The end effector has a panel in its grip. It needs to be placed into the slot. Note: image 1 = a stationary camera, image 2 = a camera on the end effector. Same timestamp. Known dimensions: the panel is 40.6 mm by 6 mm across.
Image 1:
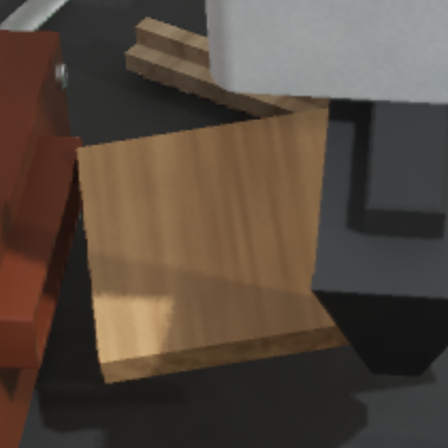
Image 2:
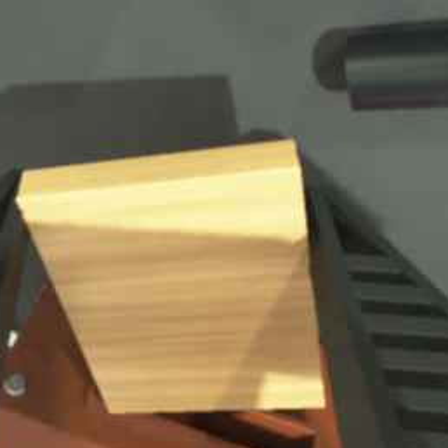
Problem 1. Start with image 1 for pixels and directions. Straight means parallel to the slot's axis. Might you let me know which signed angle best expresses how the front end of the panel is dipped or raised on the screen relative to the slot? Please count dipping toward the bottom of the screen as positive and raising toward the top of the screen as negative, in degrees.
+11°
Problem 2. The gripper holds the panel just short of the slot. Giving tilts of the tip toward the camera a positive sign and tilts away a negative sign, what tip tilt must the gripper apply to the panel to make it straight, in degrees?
-6°
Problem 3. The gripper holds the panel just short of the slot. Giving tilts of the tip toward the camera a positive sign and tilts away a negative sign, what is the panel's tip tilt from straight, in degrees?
+6°
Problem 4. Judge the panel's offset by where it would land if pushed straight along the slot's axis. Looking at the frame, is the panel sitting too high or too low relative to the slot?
Too low
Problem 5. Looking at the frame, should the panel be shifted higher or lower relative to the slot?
Higher
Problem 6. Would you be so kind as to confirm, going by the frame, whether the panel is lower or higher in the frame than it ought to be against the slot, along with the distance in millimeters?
Lower, 2.0 mm
